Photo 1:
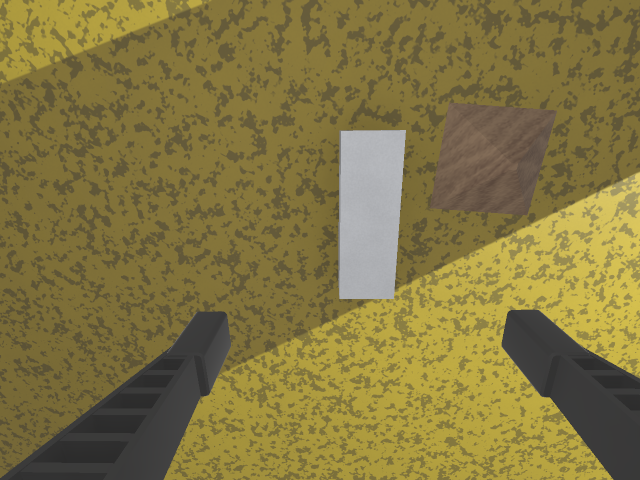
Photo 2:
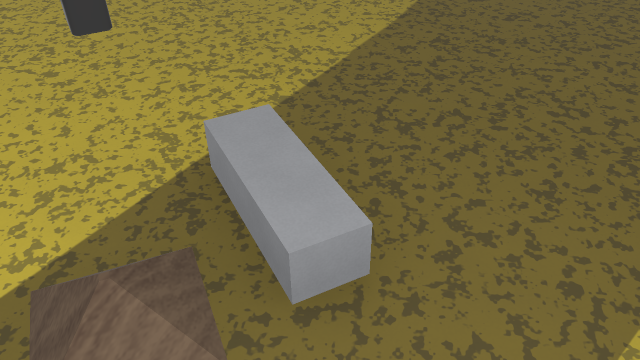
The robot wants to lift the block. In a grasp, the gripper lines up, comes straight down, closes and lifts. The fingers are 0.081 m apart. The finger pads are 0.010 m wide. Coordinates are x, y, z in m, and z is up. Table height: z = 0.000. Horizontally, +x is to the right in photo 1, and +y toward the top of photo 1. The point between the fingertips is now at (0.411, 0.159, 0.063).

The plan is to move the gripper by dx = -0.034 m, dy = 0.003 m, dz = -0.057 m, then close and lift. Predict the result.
A finger hits the block on the way in.

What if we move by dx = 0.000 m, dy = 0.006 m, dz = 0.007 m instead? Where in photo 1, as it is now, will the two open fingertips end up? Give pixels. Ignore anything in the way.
(220, 324) and (521, 323)

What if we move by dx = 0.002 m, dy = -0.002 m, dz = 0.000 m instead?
(235, 335) and (507, 334)

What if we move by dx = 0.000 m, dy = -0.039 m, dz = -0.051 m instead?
(266, 337) and (434, 336)
